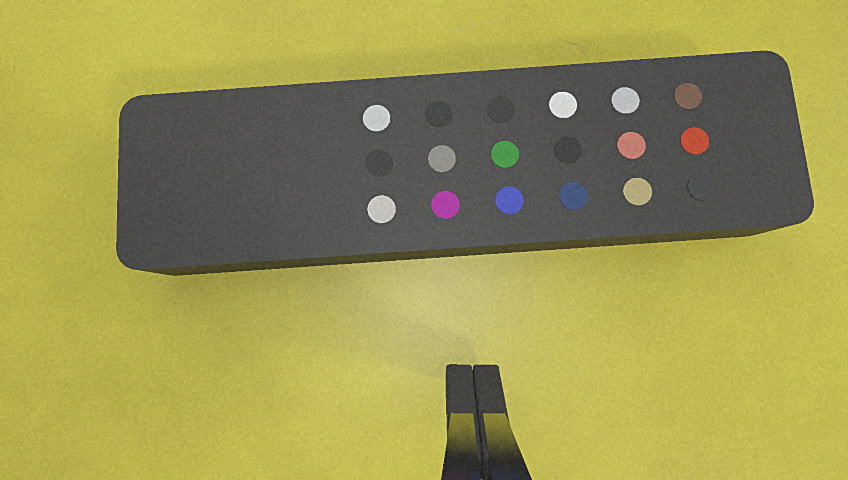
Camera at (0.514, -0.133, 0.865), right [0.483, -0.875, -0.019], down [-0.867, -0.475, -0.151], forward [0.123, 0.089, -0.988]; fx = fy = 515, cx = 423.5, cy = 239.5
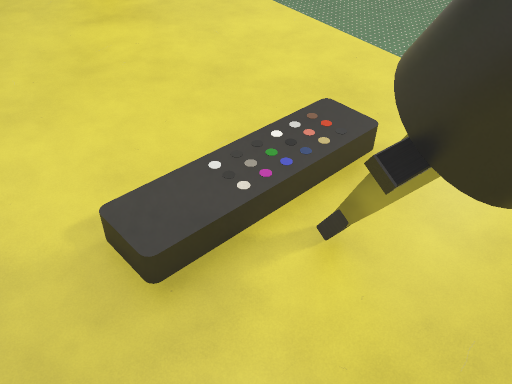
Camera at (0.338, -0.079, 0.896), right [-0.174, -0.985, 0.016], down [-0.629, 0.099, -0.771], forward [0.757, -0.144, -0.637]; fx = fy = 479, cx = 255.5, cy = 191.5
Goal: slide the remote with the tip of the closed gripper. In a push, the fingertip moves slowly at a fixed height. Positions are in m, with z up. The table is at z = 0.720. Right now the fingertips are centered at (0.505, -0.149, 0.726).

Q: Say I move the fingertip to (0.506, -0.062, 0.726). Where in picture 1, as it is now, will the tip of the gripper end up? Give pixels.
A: (195, 217)

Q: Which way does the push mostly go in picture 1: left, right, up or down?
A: left

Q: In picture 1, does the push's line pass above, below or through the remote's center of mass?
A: Below it

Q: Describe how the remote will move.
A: It slides, and turns clockwise by about 10° (seen from above).
